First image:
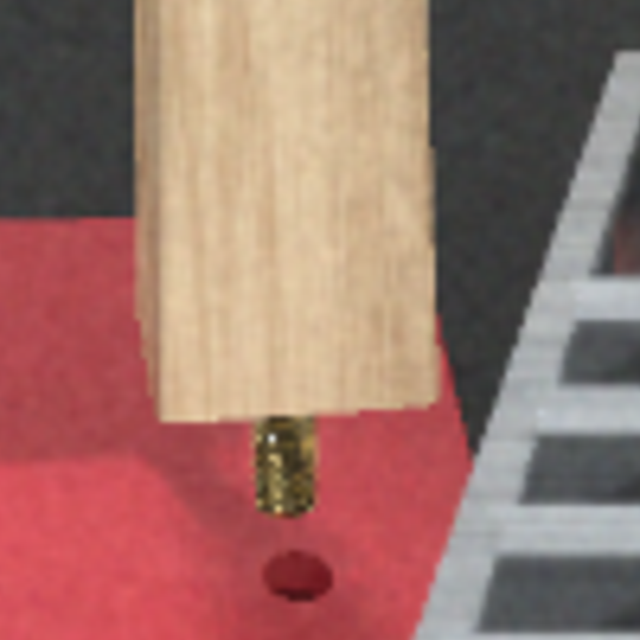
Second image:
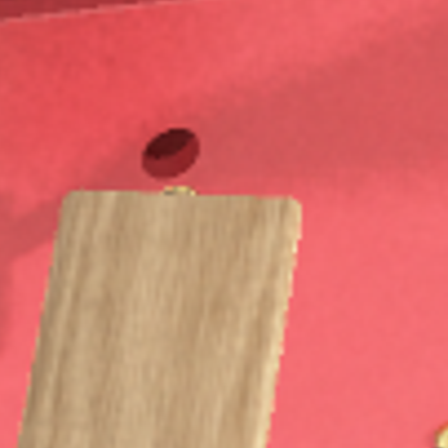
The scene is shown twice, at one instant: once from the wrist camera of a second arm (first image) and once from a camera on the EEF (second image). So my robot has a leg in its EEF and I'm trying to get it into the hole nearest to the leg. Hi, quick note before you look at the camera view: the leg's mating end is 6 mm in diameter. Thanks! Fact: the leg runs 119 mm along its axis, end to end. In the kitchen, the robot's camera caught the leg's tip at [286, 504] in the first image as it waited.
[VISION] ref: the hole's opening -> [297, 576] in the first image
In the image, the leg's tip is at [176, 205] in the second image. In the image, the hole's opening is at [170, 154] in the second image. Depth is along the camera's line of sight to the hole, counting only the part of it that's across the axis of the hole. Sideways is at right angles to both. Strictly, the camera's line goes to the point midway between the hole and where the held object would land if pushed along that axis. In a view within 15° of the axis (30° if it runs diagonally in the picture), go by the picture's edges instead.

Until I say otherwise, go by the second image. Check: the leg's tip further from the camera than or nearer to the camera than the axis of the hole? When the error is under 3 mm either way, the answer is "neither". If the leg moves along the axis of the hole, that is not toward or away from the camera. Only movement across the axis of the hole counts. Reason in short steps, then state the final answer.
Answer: The second image: tip at [176, 205], hole at [170, 154]
The first image: tip at [286, 504], hole at [297, 576]
Let g be the gap along the axis, d the offset away from the second image's camera, and s the offset to the right in the second image
s ≈ -0.9 mm
In the second image it looks 5.9 mm out along the axis: 0.56 g + 0.83 d = 5.9
In the first image it looks 6.4 mm out along the axis: 0.73 g - 0.35 d - 0.59 s = 6.4
Solving: g = 8.6 mm, d = 1.3 mm
Final answer: neither
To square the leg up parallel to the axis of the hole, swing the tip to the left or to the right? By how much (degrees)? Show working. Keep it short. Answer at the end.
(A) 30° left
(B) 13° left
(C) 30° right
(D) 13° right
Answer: Tip at [176, 205]
30 mm back along its center line: [148, 371]
If it were straight, that would be at [218, 361]
The difference has a component of 69.9 px to the left
At about 10.07 px/mm, that's 69.9 / 10.07 = 6.9 mm
Its tail end leans asin(6.9 / 30) = 13° that way, so its tip points to the right
Final answer: B
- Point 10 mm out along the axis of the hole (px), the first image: [303, 495]
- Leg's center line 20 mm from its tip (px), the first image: [282, 307]
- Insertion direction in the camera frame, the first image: [-0.04, 0.84, 0.54]
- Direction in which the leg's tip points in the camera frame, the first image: [0.02, 0.94, 0.33]
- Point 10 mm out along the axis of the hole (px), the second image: [183, 200]
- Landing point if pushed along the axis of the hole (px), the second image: [165, 165]
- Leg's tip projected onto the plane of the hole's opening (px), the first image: [281, 574]
